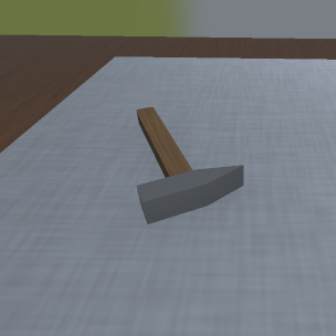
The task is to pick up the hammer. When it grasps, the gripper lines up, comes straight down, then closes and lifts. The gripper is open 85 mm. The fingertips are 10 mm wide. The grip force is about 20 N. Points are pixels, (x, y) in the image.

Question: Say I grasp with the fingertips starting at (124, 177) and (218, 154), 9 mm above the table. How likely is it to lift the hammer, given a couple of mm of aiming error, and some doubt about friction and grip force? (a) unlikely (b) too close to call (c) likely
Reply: c
